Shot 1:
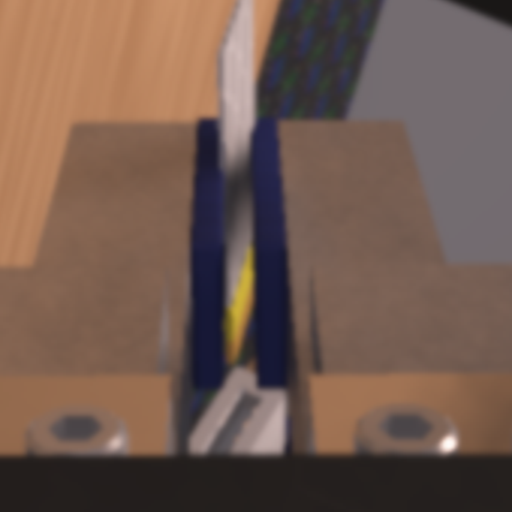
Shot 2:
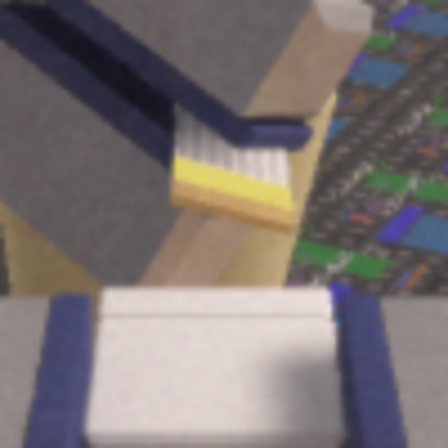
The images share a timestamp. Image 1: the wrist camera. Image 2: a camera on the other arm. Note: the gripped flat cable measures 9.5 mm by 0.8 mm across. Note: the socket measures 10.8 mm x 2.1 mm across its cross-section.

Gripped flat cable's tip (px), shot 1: [242, 322]
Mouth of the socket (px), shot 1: [227, 432]
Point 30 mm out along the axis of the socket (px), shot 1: [223, 278]
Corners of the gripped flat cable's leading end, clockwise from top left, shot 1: [250, 281], [257, 283], [234, 364], [226, 363]
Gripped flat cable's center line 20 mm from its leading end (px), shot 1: [239, 202]
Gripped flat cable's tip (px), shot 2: [232, 215]
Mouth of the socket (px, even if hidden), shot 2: [215, 333]
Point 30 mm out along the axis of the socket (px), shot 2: [215, 195]
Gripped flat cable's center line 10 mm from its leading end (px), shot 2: [231, 176]
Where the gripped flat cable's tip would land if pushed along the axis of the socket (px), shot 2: [235, 316]
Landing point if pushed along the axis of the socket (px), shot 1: [243, 428]
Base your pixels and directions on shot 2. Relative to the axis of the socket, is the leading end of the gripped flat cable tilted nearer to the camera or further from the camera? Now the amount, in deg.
1° nearer
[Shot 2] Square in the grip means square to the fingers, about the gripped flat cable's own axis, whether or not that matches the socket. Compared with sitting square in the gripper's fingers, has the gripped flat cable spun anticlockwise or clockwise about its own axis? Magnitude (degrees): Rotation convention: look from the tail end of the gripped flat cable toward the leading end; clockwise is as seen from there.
15° clockwise
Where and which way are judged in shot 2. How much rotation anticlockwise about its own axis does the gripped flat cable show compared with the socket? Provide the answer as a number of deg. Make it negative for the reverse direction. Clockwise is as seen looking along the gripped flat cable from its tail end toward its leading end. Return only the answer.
16
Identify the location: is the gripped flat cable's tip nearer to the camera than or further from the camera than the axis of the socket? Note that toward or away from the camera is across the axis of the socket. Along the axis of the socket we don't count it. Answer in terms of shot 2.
Nearer
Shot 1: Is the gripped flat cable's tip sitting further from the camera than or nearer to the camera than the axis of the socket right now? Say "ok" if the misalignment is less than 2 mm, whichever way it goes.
ok
